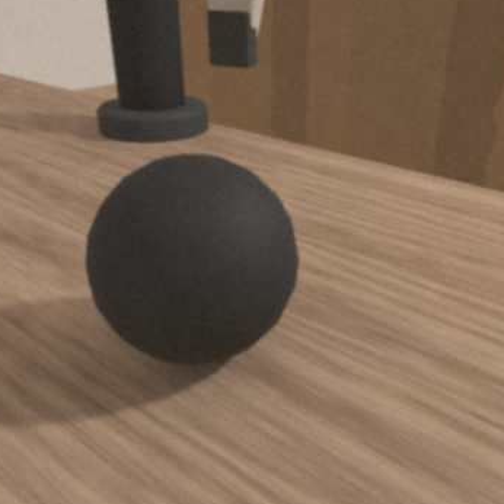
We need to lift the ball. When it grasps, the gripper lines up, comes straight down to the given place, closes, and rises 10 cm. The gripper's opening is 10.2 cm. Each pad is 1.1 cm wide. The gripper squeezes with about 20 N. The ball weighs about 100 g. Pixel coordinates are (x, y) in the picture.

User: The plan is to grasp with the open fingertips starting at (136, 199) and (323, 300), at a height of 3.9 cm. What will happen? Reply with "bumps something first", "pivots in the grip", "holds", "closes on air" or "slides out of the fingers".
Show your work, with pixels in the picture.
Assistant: Way in: clear.
The fingers overlap it by 3.0 cm from their tips.
Width at the pads: 6.7 cm
Once gripped, the pads press on it about 10° from head-on.
Weight: about 100 g
Center of mass: (195, 259), 0.8 cm horizontally from the middle of where it's gripped
The pads can hold that.
Answer: holds
